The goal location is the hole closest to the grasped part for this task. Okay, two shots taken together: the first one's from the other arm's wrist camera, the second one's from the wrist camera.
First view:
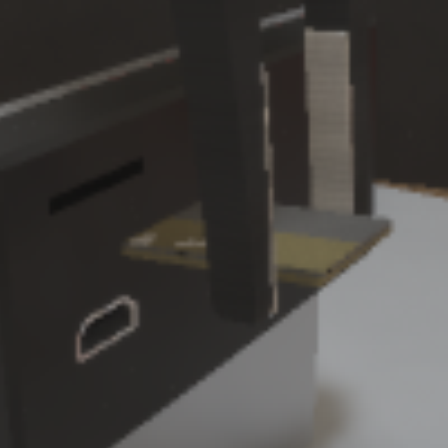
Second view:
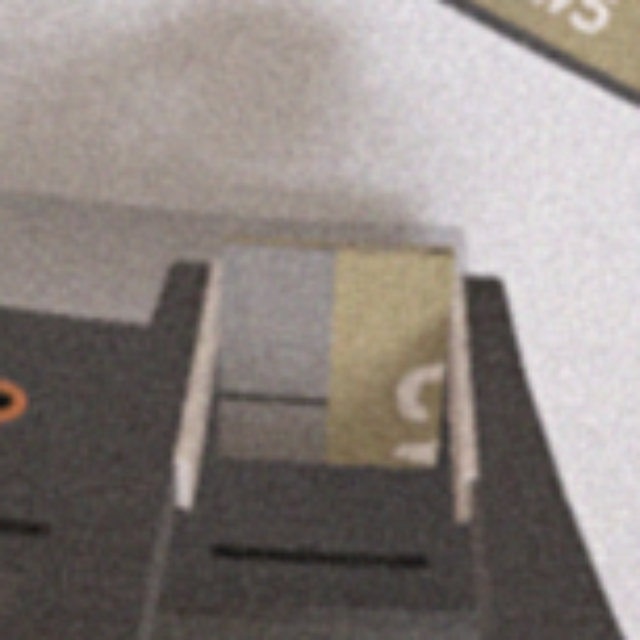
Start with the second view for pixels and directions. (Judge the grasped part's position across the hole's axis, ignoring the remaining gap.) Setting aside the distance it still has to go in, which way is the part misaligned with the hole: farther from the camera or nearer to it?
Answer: Farther
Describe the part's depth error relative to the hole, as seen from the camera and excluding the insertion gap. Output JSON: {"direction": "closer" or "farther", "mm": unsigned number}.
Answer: {"direction": "farther", "mm": 4}
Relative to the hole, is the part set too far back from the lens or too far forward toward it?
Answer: Too far back from the lens, 4 mm.
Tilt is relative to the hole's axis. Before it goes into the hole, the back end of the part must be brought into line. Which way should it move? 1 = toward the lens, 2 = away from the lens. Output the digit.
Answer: 2
